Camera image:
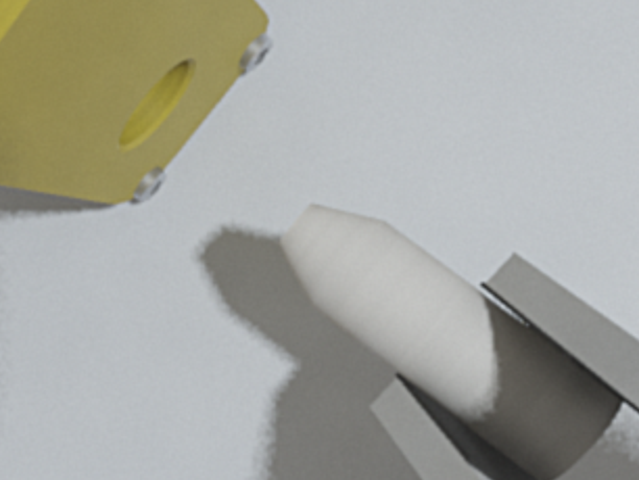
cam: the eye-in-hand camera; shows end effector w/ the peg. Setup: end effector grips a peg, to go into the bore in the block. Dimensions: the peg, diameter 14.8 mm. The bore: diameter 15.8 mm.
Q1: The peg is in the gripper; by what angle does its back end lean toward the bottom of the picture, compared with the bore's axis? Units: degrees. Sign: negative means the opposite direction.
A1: -2
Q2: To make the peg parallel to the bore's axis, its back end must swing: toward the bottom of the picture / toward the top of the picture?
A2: Down
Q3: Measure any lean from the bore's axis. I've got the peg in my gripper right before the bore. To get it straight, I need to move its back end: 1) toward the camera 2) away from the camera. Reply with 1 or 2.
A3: 1
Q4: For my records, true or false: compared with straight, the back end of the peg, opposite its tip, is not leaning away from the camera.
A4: False
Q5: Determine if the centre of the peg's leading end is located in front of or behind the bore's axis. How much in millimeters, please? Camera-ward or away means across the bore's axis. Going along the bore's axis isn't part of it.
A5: 10.8 mm in front
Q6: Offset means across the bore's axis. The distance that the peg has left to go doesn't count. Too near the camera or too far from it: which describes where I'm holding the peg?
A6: Too near the camera.
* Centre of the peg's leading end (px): (294, 224)
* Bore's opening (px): (157, 106)
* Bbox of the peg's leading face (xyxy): [277, 203, 311, 245]
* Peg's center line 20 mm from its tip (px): (415, 315)
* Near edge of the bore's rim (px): (145, 97)
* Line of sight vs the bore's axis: 75 deg
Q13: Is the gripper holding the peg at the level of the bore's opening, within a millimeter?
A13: No
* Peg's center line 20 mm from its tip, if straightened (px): (412, 320)
